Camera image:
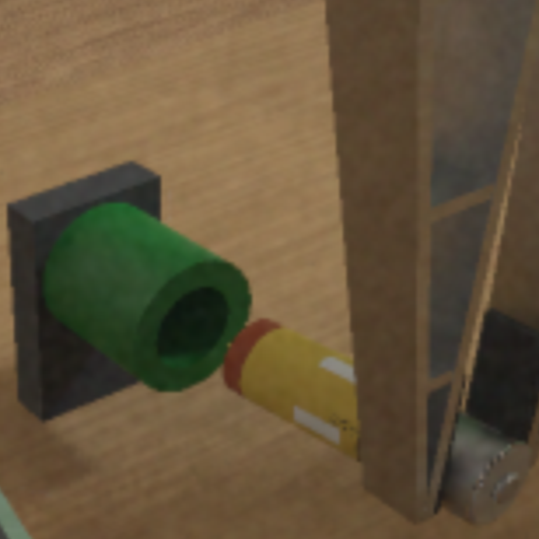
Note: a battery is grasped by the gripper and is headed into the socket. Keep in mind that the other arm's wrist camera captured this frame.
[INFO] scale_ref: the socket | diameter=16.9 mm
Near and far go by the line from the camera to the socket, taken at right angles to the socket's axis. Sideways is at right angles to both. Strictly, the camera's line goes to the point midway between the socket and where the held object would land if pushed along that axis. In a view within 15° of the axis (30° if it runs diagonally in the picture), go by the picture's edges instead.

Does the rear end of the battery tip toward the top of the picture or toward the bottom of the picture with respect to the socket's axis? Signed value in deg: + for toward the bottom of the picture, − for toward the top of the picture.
-5

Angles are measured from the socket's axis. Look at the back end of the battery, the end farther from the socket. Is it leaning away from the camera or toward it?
Away

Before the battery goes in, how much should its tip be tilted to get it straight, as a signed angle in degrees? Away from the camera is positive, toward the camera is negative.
+3°

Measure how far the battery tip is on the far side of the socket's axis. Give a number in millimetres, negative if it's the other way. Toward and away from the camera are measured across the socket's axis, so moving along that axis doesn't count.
-1.0

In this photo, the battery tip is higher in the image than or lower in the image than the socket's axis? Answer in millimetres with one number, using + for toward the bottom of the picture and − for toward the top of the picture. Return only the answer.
-1.6

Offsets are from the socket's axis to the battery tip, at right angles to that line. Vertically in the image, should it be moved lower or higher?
Lower
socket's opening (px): (192, 328)
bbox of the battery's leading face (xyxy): [221, 317, 278, 391]
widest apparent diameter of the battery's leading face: 81 px
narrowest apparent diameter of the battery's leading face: 46 px
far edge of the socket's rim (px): (216, 343)
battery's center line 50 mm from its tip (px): (502, 486)
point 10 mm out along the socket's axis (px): (227, 351)
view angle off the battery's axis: 56 degrees
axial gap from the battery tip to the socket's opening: 15.3 mm
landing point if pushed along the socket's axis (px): (195, 318)
